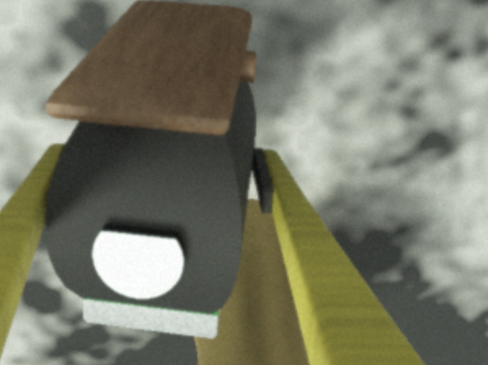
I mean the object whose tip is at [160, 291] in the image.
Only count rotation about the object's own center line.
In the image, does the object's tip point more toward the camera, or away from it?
Away
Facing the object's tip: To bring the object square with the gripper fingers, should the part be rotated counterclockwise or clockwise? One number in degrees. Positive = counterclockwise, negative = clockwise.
-9
